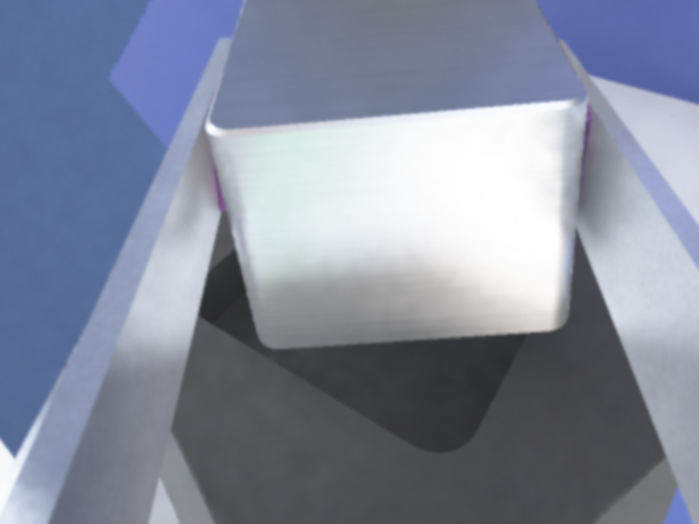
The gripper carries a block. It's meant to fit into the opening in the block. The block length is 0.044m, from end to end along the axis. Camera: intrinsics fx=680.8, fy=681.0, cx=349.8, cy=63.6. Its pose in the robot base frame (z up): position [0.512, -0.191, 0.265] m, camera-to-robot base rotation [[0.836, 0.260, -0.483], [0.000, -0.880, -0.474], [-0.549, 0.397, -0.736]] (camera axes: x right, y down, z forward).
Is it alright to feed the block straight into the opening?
No. Tilt the block's tail end 5.6 degrees to the right and 2.3 degrees further from the camera, pivoting on its leading end. Roll it 33.3 degrees clockwise, as seen from its tail end. Shift the block 3 mm to the left. Then slide it straight in.
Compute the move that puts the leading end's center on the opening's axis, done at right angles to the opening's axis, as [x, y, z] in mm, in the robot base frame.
[-1.8, 0.0, 2.6]
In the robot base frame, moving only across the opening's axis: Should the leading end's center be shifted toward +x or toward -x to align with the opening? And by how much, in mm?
-x, 2 mm
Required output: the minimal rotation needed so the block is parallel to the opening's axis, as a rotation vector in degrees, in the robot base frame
[-5, 0, -4]
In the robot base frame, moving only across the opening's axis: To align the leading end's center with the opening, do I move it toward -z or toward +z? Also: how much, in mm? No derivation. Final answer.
+z, 3 mm
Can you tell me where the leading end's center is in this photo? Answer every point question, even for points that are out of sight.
[402, 229]
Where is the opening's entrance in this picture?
[386, 269]
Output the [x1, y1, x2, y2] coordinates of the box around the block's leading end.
[260, 141, 568, 349]
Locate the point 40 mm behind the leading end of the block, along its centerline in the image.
[387, 51]
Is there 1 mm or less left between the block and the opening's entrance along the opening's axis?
No
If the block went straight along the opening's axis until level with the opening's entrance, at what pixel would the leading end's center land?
[400, 264]
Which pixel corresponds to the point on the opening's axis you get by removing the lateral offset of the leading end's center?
[387, 233]
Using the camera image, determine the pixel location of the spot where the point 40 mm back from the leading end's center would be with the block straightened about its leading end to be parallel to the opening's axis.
[411, 46]
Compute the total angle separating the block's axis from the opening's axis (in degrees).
6.0 degrees
